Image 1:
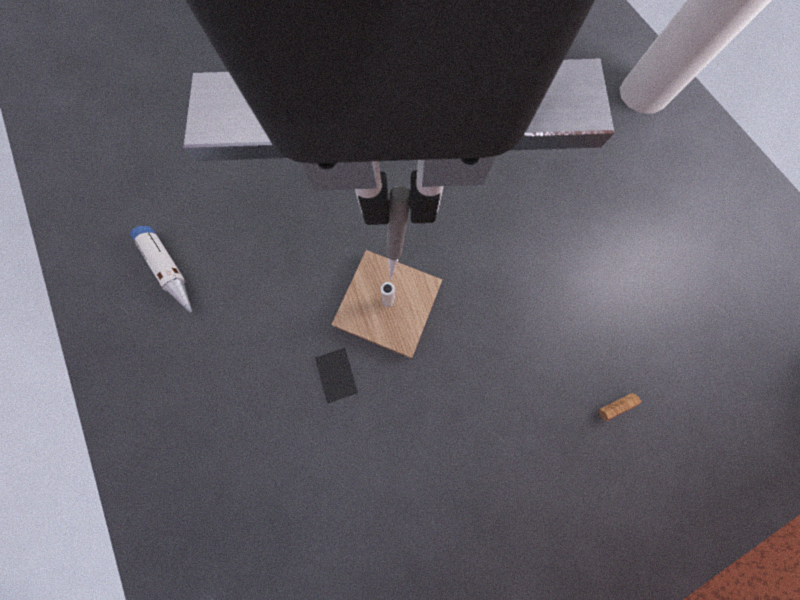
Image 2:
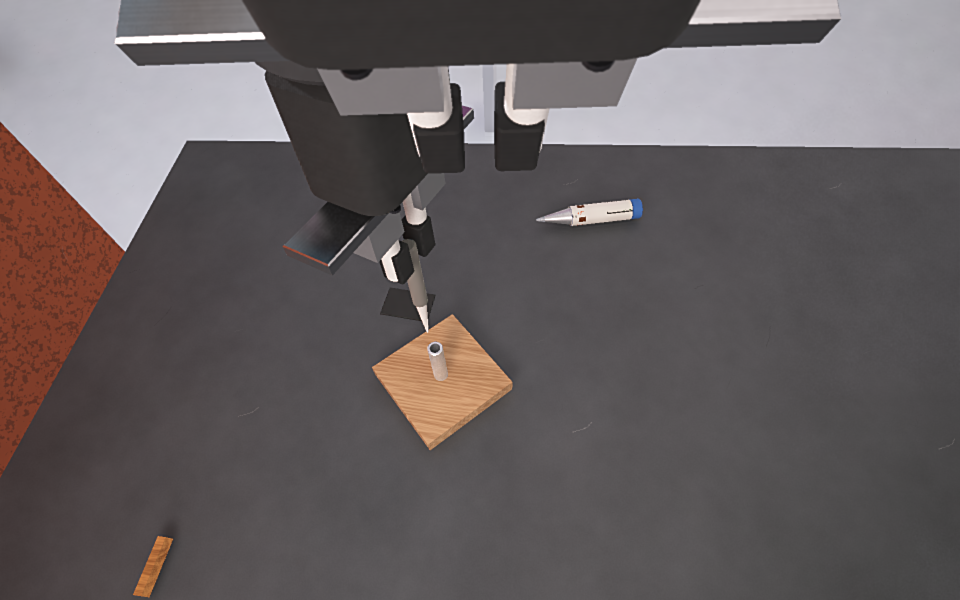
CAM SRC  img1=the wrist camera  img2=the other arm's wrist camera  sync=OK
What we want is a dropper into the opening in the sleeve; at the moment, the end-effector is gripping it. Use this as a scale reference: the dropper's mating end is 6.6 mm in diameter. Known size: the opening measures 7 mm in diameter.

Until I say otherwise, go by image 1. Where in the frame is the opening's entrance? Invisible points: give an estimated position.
[387, 288]
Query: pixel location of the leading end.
[390, 278]
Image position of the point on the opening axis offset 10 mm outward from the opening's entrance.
[387, 284]
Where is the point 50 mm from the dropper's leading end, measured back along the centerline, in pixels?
[394, 243]
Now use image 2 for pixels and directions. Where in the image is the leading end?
[427, 331]
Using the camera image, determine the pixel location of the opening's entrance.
[434, 348]
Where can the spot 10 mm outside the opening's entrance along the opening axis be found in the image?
[433, 340]
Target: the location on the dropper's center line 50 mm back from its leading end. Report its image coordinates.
[417, 289]
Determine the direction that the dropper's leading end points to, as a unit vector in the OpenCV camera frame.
[0.02, 0.50, 0.87]
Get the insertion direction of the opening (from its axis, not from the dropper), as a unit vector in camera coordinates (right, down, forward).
[0.04, 0.55, 0.83]
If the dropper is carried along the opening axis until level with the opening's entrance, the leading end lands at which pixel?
[432, 350]
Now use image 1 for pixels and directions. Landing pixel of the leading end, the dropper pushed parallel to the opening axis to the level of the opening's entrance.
[391, 289]
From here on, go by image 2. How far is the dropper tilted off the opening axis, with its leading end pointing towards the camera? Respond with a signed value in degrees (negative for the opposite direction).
-4
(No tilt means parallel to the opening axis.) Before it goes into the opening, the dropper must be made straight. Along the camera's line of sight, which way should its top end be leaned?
Away from the camera
